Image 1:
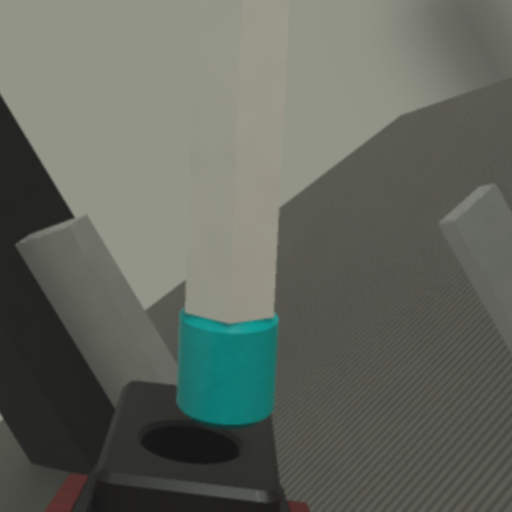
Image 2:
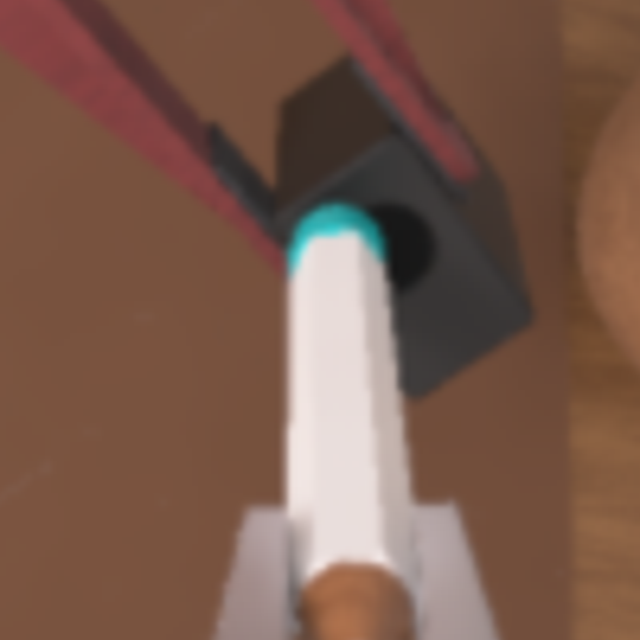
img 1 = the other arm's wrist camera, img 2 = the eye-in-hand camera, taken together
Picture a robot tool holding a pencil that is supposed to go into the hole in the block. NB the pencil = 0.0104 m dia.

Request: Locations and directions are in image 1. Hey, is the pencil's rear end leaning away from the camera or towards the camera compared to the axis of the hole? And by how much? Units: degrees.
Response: 4° towards
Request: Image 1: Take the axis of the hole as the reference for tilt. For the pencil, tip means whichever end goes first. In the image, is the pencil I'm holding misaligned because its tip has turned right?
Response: Yes
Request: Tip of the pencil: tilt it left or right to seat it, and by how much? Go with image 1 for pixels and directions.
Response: Left by 3°
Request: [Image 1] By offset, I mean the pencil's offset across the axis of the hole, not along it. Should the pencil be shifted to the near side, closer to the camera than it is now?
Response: No
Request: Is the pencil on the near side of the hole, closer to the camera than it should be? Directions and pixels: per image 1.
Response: Yes
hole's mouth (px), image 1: x=190, y=440
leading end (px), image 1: x=224, y=411
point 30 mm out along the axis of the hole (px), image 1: x=215, y=182
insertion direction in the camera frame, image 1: [-0.09, 0.99, 0.12]
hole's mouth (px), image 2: x=387, y=250
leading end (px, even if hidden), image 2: x=336, y=247
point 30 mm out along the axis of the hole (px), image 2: x=395, y=346
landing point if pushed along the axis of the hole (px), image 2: x=336, y=229
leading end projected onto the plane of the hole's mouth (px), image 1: x=219, y=465
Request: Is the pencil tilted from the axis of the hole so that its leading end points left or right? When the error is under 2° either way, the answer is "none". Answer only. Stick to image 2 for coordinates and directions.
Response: none
